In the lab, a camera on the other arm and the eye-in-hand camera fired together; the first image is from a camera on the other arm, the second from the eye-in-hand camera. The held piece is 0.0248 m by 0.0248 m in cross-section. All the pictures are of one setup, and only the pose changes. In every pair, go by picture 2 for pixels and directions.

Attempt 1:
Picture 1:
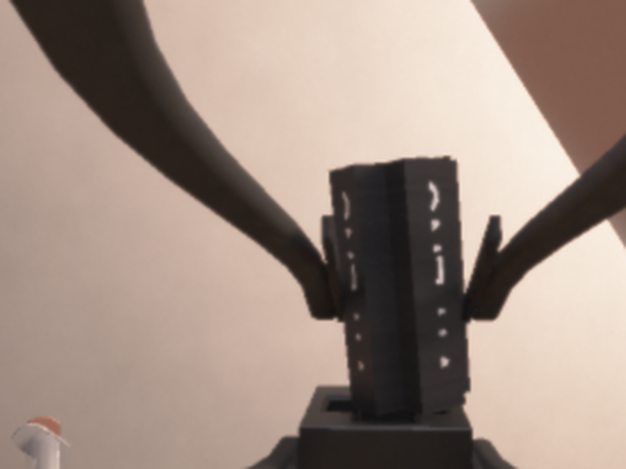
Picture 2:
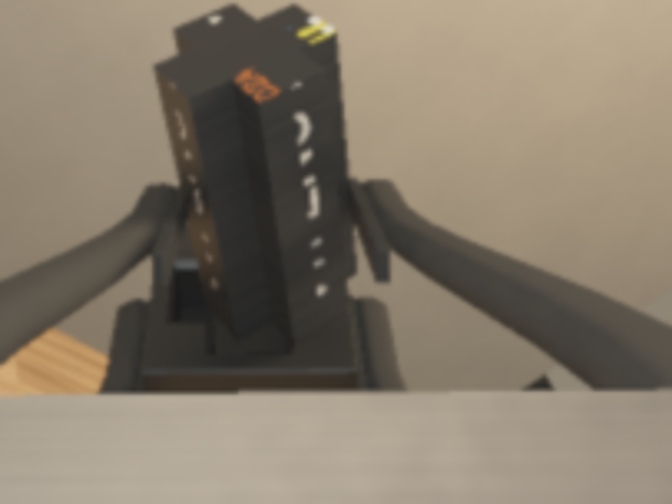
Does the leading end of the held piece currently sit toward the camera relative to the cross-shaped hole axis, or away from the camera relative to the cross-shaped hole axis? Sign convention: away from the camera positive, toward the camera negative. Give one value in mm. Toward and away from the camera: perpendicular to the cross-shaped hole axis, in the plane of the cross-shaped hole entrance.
-1

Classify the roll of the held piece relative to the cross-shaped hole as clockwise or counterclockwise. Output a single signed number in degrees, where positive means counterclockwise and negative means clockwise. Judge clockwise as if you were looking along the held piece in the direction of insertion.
32

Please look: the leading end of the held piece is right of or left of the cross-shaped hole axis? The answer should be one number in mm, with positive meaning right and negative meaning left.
6

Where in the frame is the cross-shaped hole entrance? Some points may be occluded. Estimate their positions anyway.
(248, 289)

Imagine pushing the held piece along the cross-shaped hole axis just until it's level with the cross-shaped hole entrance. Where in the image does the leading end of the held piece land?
(282, 294)

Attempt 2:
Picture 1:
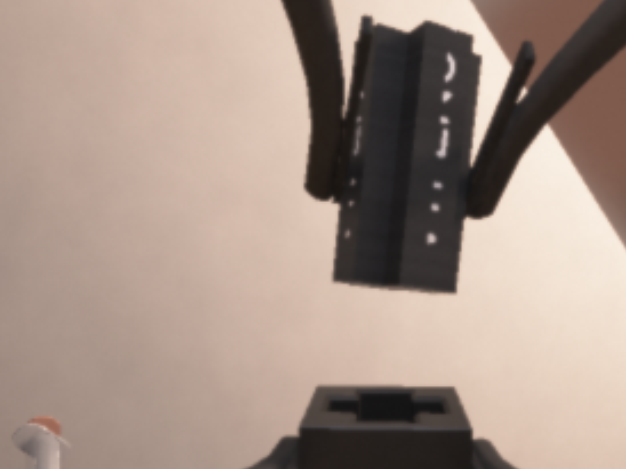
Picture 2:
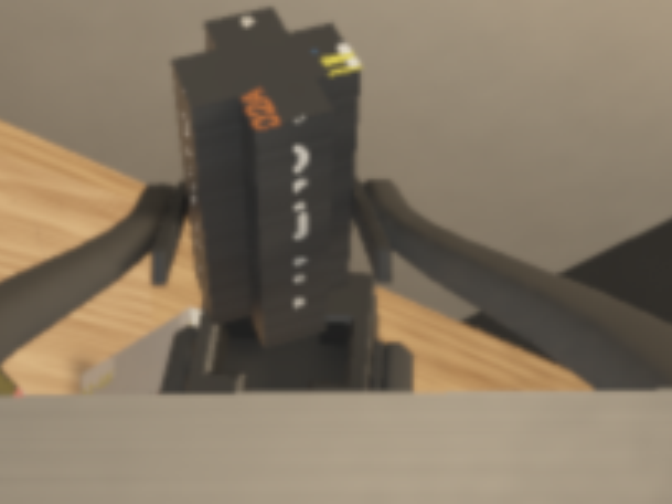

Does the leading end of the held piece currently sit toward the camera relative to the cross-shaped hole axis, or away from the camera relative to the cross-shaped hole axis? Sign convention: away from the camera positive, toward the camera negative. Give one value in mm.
-2

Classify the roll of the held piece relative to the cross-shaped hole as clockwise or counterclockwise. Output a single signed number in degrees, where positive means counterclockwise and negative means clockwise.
27

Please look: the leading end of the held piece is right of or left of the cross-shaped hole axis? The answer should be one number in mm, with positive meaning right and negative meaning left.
1

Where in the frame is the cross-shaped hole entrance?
(279, 344)

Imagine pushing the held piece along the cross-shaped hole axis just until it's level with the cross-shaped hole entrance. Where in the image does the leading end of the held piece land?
(287, 349)

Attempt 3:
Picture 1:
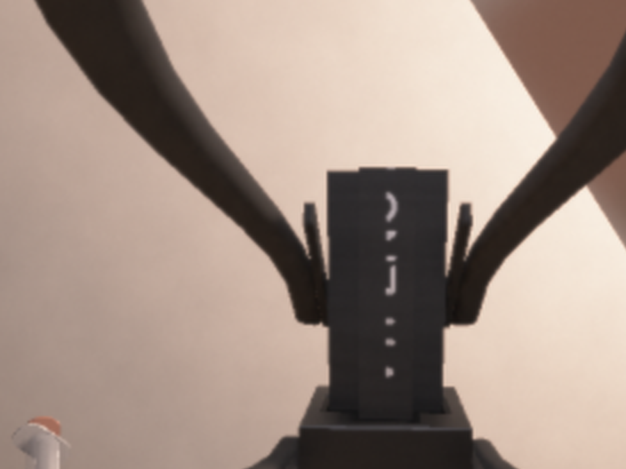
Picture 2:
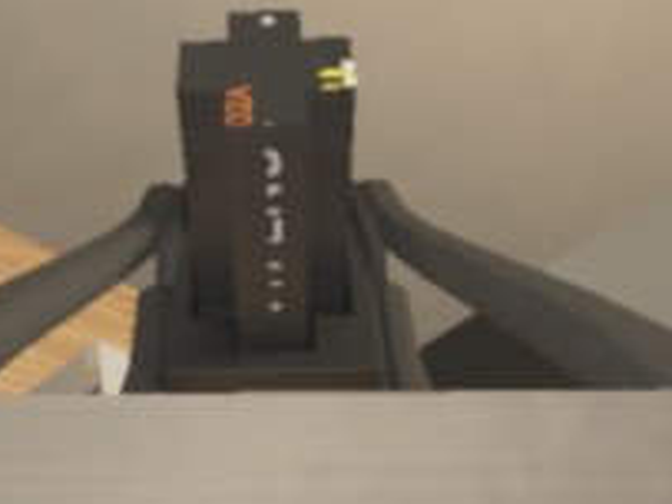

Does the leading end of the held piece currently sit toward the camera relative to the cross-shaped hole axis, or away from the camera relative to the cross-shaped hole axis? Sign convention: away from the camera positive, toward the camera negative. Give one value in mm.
0

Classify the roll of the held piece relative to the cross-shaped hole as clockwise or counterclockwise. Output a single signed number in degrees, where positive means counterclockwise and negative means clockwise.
0

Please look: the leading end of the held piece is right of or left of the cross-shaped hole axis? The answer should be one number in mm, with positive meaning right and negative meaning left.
0

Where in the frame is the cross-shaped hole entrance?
(270, 282)

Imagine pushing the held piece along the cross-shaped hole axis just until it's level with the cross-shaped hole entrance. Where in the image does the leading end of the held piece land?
(270, 282)

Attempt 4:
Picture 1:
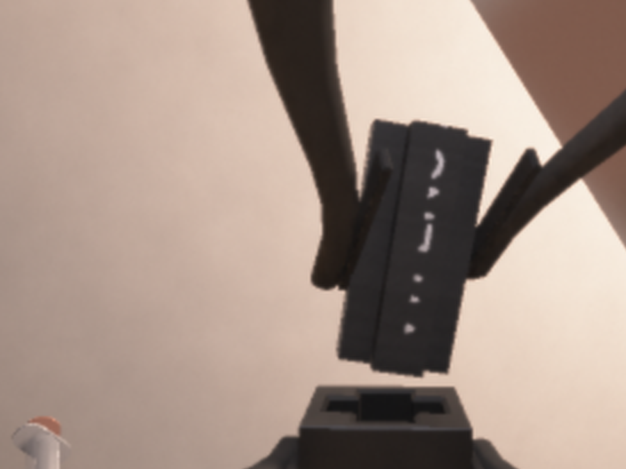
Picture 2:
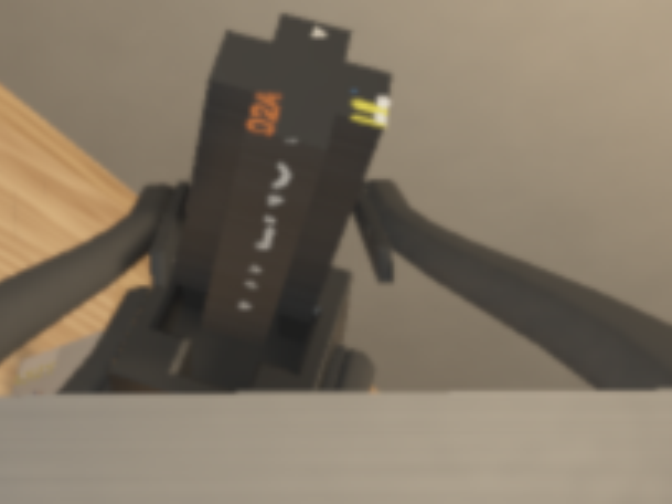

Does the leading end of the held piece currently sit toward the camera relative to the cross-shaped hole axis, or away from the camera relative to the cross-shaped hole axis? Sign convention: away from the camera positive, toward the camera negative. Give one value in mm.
3

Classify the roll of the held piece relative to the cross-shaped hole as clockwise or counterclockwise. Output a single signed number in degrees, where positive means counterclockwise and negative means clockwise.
7

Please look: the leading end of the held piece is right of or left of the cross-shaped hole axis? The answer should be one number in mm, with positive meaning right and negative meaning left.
2

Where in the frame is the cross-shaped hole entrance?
(235, 318)

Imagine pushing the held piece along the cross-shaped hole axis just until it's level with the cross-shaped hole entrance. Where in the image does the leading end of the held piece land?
(247, 306)

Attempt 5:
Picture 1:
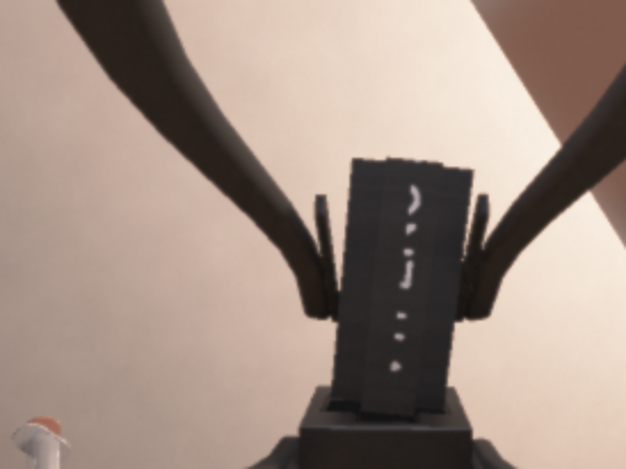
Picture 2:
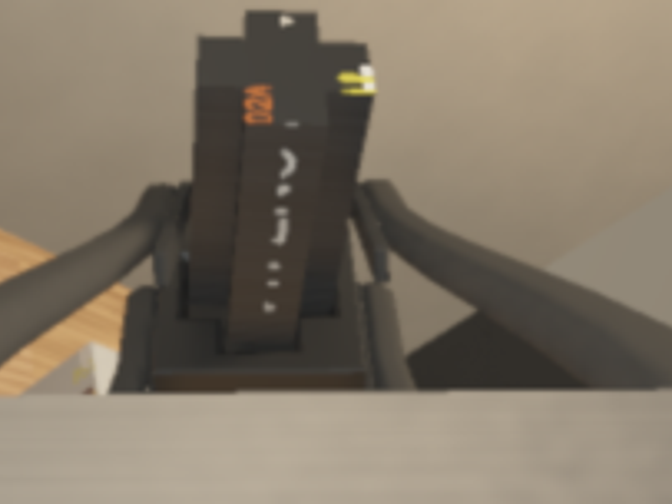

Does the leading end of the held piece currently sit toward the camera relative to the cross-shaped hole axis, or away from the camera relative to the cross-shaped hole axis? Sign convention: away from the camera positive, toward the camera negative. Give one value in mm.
-1

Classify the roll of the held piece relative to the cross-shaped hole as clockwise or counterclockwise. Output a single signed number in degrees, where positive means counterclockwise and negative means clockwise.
0

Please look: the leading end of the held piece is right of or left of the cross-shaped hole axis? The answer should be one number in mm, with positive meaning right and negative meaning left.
0

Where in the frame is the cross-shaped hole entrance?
(257, 283)

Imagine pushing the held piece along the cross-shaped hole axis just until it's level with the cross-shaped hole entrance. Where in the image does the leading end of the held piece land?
(259, 286)
